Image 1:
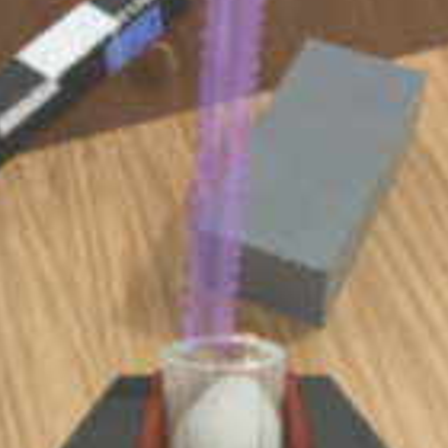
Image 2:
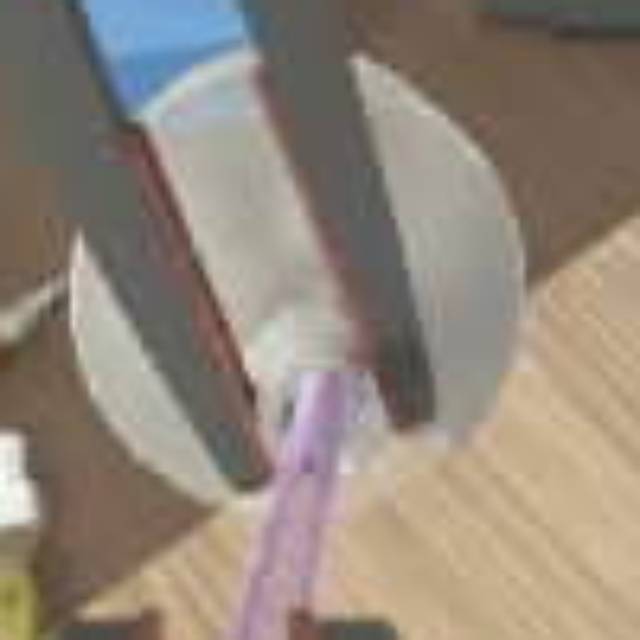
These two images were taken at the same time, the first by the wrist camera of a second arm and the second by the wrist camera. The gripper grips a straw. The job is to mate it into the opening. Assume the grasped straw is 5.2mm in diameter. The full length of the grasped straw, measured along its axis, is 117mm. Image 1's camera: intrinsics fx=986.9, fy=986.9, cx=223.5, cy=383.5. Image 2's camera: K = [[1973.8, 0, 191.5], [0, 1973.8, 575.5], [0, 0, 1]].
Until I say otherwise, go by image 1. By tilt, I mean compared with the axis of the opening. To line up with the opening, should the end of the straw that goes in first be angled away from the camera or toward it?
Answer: toward

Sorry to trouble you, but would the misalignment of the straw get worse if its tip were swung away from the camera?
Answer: Yes

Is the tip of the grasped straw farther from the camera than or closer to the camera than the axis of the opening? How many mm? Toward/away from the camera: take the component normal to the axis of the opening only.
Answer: Closer, 3 mm

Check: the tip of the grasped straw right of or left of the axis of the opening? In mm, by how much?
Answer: Left, 2 mm

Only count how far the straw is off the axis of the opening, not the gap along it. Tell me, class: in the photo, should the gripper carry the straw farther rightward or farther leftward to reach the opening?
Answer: It should carry it farther rightward.
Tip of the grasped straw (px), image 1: (205, 342)
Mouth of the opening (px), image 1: (223, 350)
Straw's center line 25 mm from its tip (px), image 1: (227, 87)
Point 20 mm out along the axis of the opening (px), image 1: (223, 156)
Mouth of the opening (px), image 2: (321, 420)
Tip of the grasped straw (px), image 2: (327, 389)
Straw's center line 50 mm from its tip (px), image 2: (295, 532)
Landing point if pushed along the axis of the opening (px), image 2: (327, 386)
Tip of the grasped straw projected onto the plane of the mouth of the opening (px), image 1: (205, 357)
